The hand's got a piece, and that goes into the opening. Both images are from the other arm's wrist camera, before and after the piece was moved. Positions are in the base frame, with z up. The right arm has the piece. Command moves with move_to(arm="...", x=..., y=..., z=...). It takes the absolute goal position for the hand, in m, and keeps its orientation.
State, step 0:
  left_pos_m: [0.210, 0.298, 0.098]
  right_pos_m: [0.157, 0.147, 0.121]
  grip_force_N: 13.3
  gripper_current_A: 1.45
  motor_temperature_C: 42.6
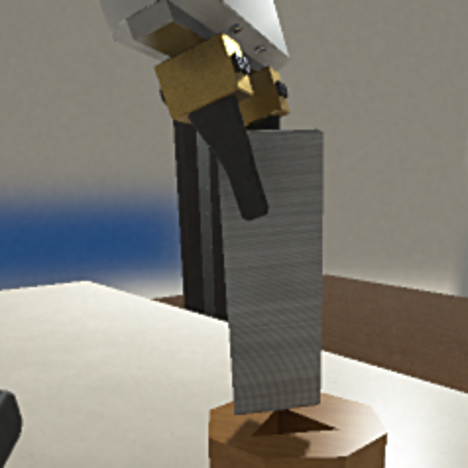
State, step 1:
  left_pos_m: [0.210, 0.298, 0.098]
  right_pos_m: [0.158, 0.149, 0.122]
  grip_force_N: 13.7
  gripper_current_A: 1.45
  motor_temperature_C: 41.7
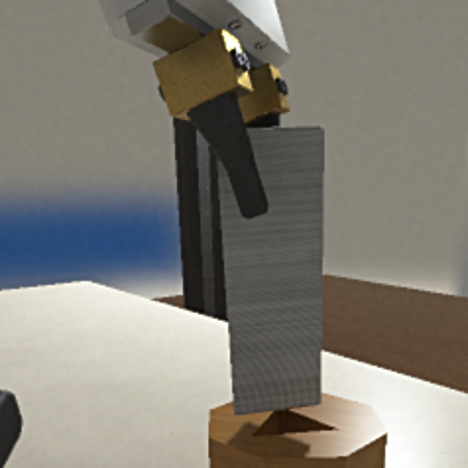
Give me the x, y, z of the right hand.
[0.158, 0.149, 0.122]
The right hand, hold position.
move_to(arm="right", x=0.158, y=0.149, z=0.122)
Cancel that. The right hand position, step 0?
[0.157, 0.147, 0.121]
